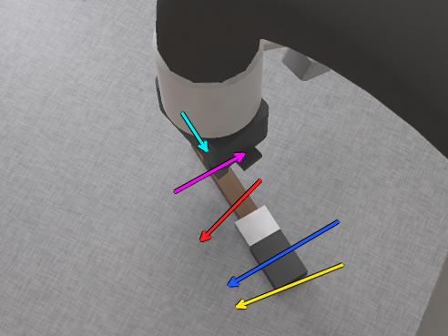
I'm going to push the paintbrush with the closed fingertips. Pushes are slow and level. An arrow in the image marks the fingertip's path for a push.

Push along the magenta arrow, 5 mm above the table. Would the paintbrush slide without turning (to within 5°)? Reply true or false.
false
